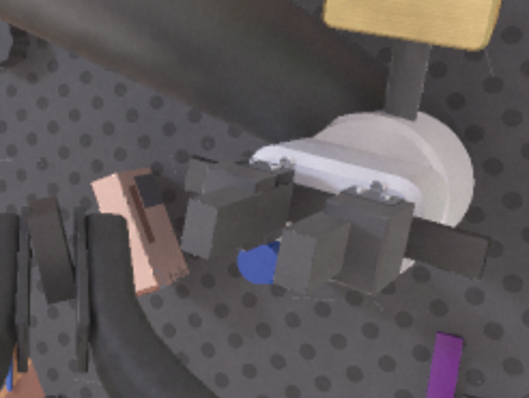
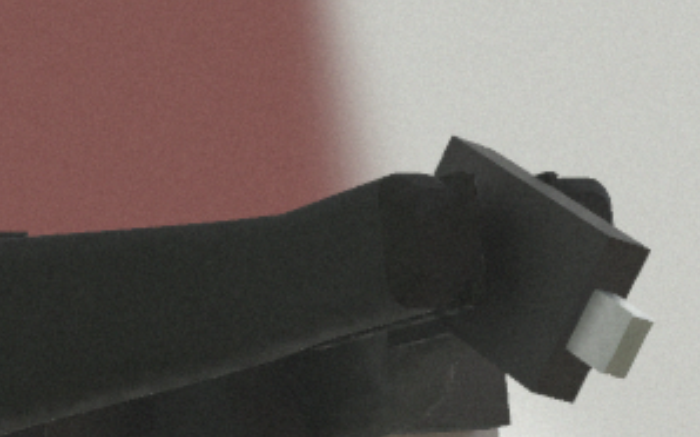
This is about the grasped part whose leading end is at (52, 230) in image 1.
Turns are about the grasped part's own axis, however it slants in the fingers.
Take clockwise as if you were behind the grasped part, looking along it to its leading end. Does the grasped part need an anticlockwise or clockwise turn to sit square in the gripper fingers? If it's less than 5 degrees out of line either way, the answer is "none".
Clockwise
